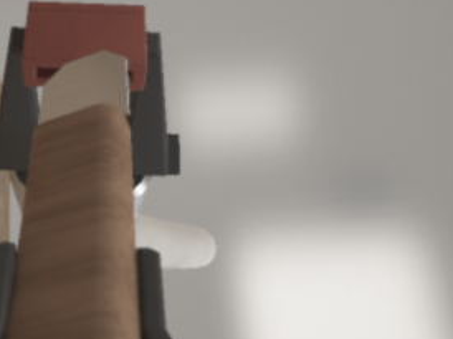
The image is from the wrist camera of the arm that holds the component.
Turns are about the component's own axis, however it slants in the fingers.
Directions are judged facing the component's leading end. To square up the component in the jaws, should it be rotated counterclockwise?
yes

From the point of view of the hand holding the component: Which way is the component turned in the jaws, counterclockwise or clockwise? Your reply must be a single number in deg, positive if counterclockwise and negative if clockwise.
26
